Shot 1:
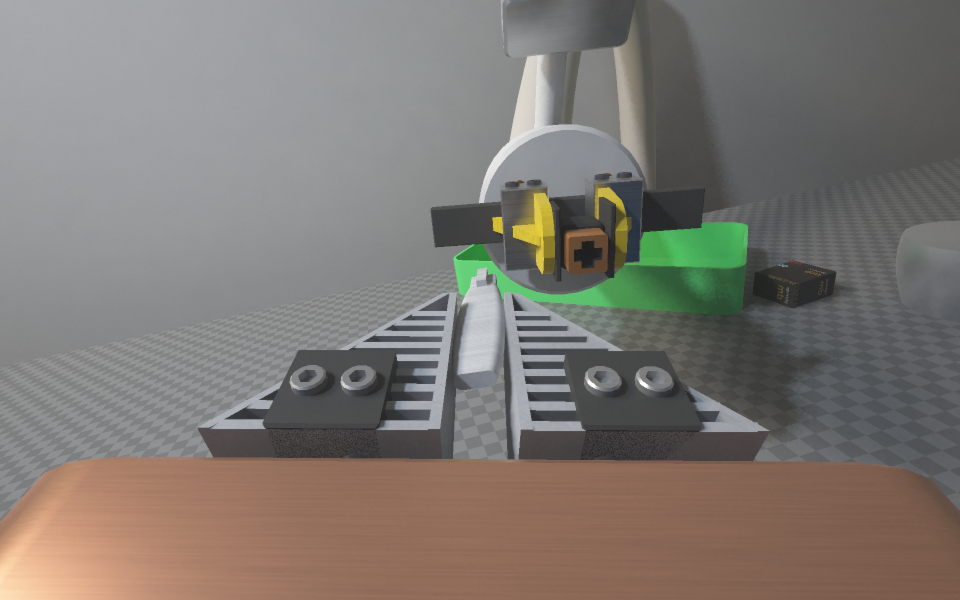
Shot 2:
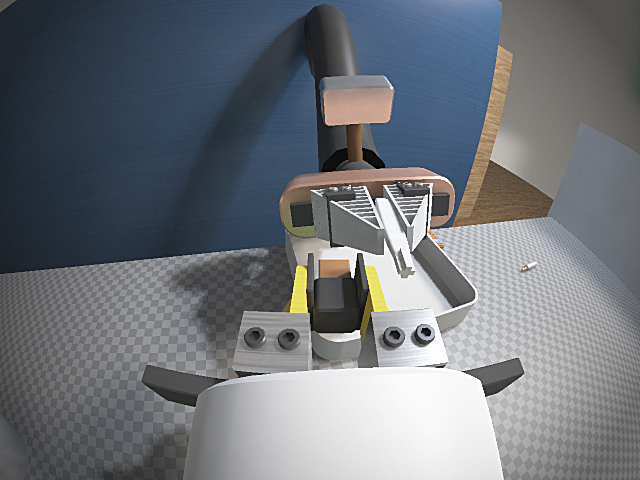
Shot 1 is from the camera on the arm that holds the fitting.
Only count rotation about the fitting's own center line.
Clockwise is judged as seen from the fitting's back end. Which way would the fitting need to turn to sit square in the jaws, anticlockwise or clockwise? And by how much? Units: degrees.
clockwise, 10.3°
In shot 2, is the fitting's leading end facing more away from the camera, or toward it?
toward
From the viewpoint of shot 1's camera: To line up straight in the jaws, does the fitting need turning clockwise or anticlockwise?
clockwise
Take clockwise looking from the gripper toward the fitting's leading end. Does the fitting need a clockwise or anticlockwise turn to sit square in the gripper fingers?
clockwise
